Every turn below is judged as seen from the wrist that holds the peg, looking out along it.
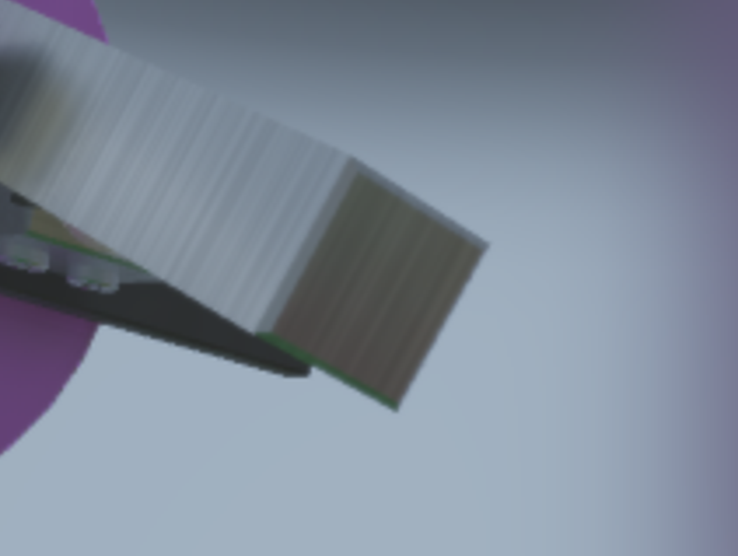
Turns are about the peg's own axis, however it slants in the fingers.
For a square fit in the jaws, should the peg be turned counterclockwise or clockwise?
Clockwise
